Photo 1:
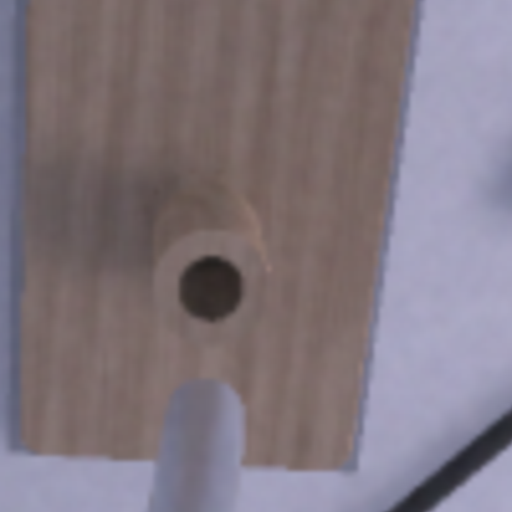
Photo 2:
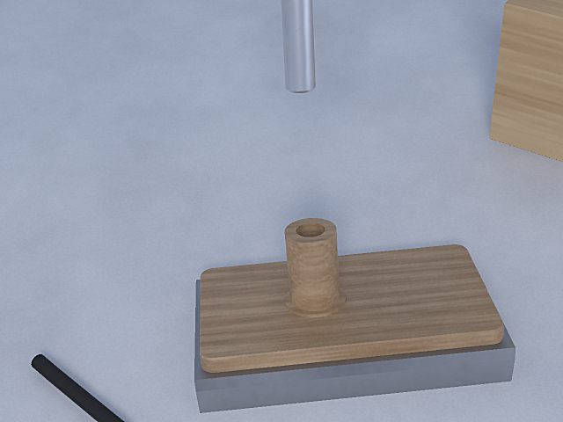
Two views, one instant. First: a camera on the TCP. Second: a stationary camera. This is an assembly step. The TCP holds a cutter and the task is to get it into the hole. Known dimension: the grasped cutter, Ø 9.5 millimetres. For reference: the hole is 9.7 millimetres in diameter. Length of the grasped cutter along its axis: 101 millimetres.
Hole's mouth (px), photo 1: (211, 289)
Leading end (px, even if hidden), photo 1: (205, 413)
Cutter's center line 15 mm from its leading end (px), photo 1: (199, 459)
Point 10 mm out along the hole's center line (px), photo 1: (213, 311)
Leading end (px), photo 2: (300, 89)
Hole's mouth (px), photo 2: (310, 230)
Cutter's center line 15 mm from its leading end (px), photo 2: (298, 42)
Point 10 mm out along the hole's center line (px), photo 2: (308, 203)
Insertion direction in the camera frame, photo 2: [0.07, 0.89, 0.45]
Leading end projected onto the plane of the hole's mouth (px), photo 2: (309, 226)
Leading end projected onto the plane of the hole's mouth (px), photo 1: (196, 287)

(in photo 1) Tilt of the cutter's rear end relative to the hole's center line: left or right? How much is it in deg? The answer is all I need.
4 degrees left

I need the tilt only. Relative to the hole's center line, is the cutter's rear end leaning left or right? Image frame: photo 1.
Left

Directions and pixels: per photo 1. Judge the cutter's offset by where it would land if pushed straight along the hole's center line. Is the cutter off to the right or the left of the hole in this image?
The left

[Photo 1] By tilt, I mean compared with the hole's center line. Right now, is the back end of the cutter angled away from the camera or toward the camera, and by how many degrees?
Toward the camera, 2 degrees

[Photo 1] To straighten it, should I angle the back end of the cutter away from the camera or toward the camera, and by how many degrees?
Away from the camera, 2 degrees

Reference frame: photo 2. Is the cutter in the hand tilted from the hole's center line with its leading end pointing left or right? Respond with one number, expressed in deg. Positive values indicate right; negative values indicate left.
-1
